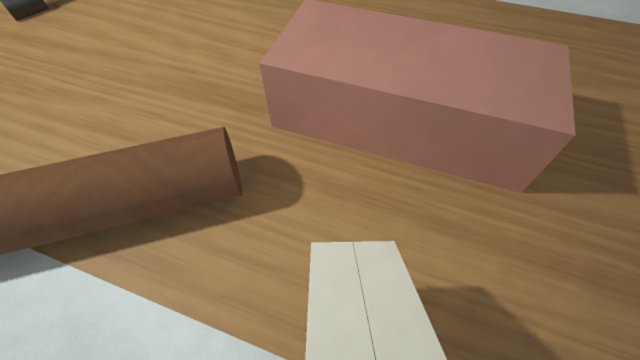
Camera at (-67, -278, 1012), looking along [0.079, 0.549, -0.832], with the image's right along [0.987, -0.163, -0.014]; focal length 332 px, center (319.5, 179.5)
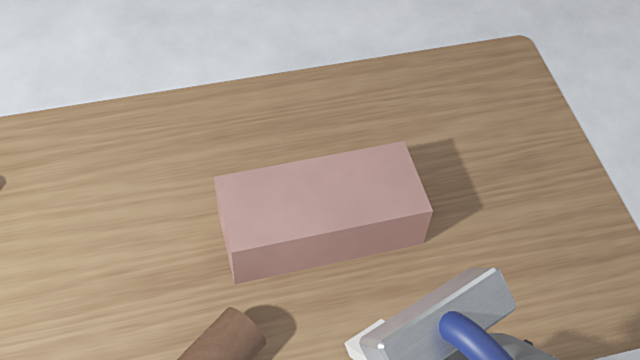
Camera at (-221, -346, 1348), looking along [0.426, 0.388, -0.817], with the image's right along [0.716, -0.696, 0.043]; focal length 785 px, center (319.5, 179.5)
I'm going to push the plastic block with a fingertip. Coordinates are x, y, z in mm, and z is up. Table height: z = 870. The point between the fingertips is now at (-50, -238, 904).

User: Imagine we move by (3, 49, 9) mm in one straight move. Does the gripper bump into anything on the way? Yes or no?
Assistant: No

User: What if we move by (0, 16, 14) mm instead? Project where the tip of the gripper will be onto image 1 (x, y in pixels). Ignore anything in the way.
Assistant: (344, 192)

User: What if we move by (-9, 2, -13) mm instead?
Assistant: (324, 266)

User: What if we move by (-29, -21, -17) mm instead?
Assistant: (280, 343)

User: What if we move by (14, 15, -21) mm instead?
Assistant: (373, 234)

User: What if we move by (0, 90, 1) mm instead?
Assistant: (312, 78)

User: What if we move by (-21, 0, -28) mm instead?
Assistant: (297, 288)
